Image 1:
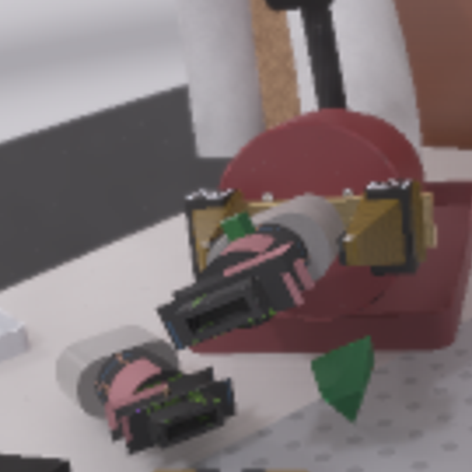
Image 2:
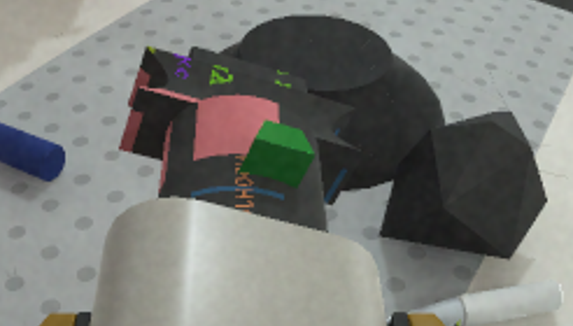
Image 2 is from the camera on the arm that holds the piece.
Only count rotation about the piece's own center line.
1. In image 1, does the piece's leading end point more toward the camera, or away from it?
Toward
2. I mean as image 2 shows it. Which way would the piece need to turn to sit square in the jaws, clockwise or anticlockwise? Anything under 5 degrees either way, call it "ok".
Anticlockwise
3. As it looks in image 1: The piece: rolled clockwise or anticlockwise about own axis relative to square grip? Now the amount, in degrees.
20 degrees anticlockwise
